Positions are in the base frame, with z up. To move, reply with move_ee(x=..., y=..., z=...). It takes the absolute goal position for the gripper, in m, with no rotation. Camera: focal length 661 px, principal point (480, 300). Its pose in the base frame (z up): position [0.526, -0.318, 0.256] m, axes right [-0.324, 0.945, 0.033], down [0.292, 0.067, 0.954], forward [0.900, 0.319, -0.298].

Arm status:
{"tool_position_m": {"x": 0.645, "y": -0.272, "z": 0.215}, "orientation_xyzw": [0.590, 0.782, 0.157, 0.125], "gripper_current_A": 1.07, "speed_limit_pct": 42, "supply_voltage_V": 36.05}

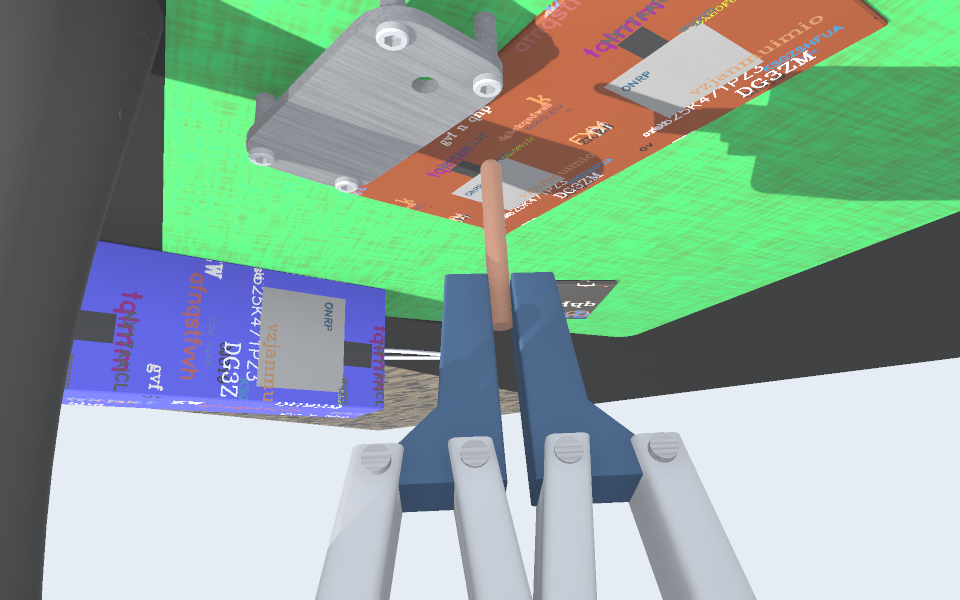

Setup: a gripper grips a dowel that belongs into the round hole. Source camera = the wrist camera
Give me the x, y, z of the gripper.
{"x": 0.645, "y": -0.272, "z": 0.215}

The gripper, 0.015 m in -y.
move_ee(x=0.645, y=-0.287, z=0.215)

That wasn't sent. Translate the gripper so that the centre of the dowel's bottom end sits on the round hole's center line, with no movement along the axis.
move_ee(x=0.646, y=-0.286, z=0.215)
